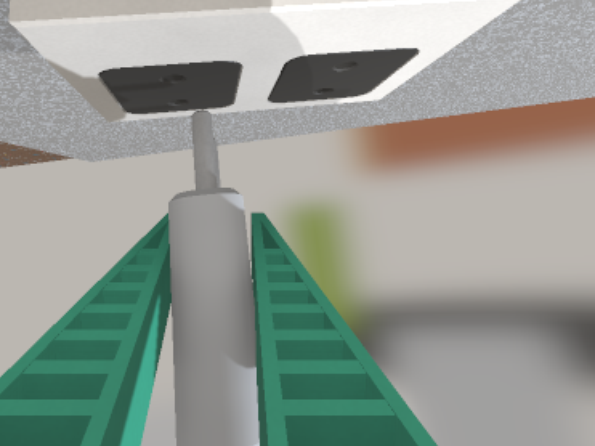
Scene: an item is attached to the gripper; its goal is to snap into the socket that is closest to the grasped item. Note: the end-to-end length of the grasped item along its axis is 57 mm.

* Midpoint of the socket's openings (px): (176,92)
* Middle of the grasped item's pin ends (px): (205,127)
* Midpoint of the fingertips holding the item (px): (216,233)
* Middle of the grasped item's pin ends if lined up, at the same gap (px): (178,128)
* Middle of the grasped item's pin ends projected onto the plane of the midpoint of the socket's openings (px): (202,92)

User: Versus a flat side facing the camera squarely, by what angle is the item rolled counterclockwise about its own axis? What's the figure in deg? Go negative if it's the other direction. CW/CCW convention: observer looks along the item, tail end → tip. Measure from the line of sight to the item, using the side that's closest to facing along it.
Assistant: 4

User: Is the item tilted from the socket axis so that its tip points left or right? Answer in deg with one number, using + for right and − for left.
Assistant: 1

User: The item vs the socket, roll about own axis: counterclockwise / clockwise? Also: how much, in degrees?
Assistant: Counterclockwise, 4°

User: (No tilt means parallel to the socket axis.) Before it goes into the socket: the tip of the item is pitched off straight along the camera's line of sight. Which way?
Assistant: Away from the lens

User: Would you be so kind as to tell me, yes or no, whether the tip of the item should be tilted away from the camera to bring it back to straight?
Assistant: No

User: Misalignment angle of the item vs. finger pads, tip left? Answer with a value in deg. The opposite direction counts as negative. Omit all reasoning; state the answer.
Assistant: 6
